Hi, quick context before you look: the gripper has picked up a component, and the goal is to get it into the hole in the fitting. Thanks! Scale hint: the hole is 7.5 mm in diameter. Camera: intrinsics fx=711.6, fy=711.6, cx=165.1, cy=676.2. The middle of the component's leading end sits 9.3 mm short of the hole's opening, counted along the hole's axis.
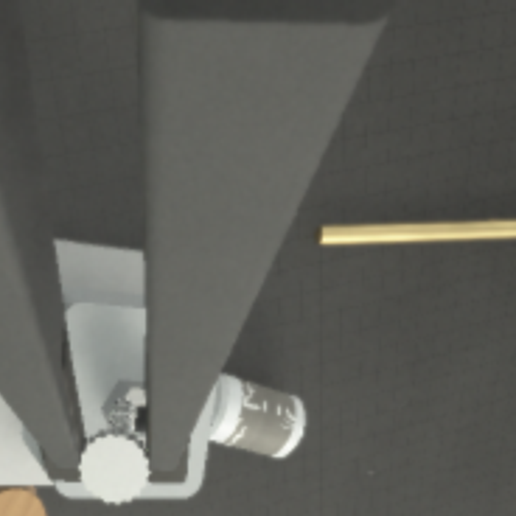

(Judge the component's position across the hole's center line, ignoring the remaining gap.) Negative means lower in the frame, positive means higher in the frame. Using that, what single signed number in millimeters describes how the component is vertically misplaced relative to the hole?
+5.4 mm

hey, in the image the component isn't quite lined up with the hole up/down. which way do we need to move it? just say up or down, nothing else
down

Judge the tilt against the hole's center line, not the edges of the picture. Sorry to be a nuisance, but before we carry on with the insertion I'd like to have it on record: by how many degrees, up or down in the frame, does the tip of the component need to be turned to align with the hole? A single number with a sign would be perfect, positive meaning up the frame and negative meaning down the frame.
-2°

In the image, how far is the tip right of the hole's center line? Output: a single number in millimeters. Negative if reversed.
-8.4

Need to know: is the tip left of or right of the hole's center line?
Left

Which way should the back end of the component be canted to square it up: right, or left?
It should be canted right.

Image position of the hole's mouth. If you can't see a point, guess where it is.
(143, 419)

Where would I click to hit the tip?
(124, 410)

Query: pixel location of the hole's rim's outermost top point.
(143, 405)

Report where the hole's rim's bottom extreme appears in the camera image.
(144, 434)

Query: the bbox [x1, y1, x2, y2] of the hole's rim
[130, 405, 156, 434]

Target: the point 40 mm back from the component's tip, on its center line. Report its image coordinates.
(114, 465)

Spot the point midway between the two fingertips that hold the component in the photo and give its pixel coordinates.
(118, 465)

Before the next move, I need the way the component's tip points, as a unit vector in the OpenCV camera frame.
[0.00, -0.59, 0.81]

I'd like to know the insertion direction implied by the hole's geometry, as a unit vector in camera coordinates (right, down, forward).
[-0.36, -0.53, 0.77]

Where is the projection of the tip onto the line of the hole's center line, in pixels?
(155, 429)

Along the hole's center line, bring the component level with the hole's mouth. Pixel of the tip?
(113, 401)
